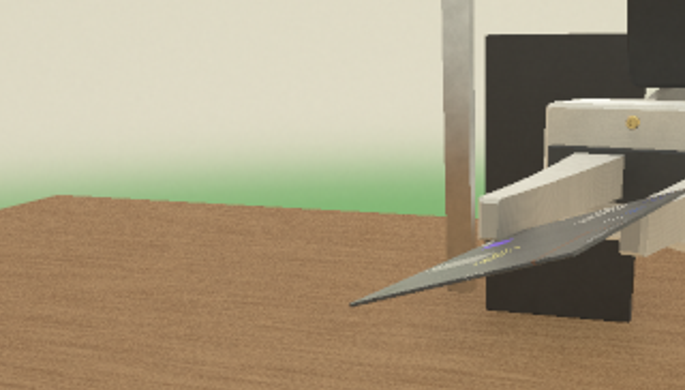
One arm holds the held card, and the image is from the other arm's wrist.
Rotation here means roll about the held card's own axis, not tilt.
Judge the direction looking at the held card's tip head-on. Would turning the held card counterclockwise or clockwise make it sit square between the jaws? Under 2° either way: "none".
Clockwise
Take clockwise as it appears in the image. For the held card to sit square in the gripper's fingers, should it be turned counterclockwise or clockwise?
Clockwise
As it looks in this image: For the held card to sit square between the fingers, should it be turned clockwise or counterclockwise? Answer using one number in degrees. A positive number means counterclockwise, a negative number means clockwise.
-18
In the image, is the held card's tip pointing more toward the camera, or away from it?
Toward
